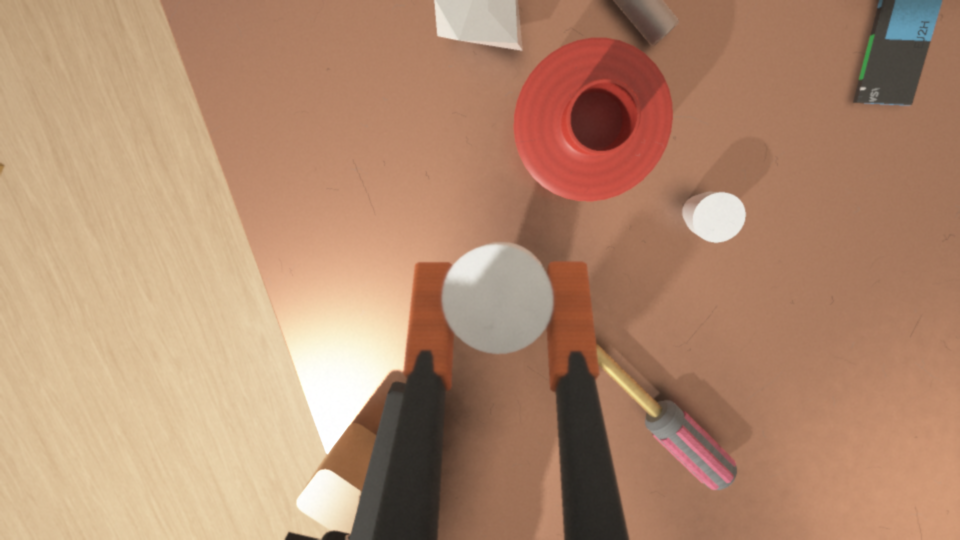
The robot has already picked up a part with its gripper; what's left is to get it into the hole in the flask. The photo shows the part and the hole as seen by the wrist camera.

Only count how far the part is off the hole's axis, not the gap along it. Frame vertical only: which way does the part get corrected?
Toward the top

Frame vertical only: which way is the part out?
Toward the bottom

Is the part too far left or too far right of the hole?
left

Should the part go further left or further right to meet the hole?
right

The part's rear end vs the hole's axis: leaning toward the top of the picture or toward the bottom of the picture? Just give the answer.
up

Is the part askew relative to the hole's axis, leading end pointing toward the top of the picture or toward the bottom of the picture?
down

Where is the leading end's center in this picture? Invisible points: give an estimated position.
[505, 278]

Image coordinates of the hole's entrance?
[603, 117]

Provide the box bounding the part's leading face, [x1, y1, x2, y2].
[474, 247, 536, 308]

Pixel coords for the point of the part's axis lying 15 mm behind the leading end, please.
[500, 289]

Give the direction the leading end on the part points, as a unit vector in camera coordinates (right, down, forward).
[0.12, -0.16, 0.98]

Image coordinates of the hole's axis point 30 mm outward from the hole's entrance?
[620, 109]

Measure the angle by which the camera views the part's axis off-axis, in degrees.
10.8

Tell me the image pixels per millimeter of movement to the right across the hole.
3.0

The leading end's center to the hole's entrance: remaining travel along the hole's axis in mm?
Hard to tell when looking along the axis: roughly 38 to 56 mm. A look from the side would help.

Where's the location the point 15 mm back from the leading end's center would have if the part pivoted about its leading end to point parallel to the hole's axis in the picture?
[501, 295]

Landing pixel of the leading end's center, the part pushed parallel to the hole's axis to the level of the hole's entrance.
[512, 241]

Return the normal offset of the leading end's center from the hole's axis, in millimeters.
53.3

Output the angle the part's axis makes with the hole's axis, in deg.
5.6
